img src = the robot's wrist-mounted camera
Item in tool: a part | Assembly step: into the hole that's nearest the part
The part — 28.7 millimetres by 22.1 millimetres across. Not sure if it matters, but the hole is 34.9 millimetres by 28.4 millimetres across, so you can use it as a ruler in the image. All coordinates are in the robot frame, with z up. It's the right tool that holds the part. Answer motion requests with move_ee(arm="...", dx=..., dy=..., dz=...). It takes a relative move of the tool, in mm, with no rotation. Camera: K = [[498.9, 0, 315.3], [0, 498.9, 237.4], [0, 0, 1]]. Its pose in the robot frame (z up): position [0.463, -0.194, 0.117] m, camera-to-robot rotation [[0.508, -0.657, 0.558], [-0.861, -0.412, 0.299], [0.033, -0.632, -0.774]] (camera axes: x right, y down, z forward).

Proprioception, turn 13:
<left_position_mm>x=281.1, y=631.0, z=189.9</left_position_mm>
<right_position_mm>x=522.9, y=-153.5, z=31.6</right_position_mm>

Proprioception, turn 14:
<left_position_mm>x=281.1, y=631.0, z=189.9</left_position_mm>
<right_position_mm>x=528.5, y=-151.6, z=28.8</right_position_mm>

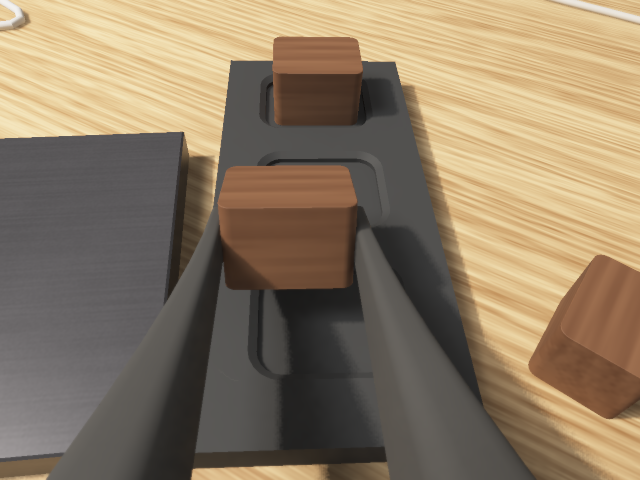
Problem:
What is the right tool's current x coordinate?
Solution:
528.5
